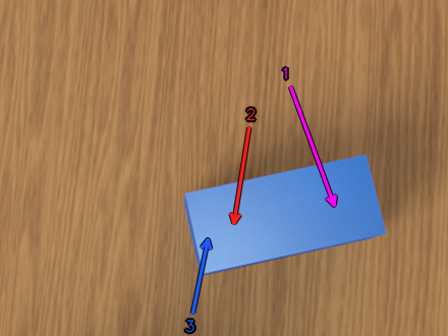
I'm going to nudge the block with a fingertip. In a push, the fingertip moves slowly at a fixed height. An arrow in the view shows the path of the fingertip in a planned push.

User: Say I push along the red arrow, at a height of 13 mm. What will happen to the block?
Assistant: It slides, and turns counterclockwise by about 35° (seen from above).
